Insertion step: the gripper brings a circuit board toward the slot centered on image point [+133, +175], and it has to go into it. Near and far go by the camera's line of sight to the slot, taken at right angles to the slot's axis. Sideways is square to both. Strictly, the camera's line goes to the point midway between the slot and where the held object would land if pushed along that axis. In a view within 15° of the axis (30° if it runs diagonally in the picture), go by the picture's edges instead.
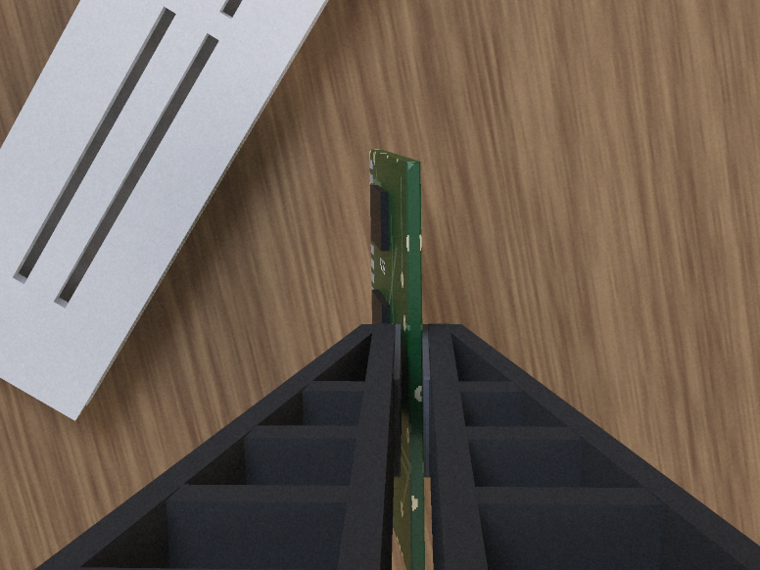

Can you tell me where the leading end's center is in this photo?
(377, 311)

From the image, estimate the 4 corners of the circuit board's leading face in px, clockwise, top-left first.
(369, 152), (380, 152), (385, 466), (374, 467)

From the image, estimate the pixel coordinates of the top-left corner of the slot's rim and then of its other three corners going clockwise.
(207, 33), (219, 40), (65, 308), (53, 301)

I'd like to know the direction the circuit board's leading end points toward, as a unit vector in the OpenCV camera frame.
[-0.10, -0.10, 0.99]

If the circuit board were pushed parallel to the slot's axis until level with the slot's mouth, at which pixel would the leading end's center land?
(378, 299)

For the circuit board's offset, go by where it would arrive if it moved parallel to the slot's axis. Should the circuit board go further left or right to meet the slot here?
left

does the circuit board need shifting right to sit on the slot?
no

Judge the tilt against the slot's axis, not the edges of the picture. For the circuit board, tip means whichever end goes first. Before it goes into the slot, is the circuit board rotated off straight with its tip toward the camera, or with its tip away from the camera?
It's rotated with its tip away from the camera.

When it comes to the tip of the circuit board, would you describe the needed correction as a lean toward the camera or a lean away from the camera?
Toward

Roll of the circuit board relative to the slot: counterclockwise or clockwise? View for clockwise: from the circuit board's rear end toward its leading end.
counterclockwise

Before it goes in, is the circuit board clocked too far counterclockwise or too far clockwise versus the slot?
counterclockwise

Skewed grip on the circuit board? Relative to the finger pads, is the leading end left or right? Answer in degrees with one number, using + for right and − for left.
-8
